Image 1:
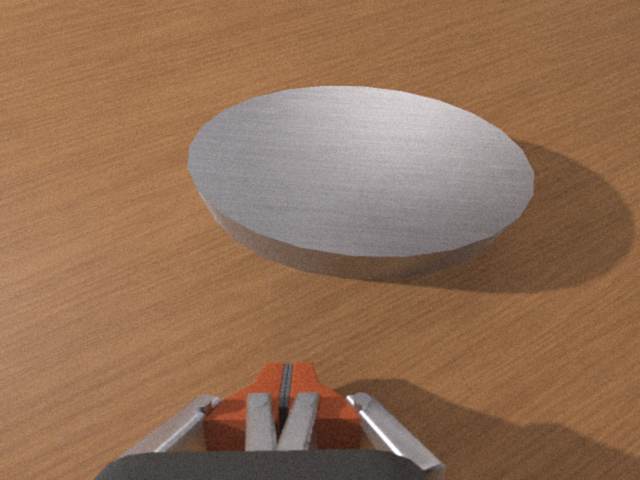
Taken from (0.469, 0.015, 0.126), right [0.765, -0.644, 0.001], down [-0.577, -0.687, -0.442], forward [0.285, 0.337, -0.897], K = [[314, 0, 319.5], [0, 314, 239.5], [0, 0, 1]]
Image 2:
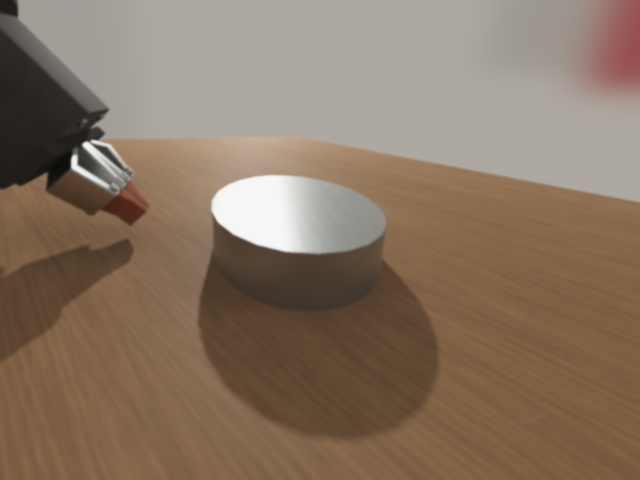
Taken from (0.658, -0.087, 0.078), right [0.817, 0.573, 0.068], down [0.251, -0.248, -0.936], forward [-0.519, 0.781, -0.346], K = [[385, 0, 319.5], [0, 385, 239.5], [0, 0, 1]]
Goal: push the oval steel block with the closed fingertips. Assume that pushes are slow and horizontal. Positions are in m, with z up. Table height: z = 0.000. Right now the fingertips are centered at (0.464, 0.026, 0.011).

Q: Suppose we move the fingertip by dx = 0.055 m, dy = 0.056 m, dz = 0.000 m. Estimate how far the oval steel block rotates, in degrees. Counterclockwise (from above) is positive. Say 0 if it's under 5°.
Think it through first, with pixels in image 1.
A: The push goes from (289, 377) to (310, 186).
In image 1, it goes mostly up.
The center of mass is at (354, 177).
The push's line passes left of the center of mass.
Pushing up, left of the center of mass, turns it clockwise.
Answer: -17
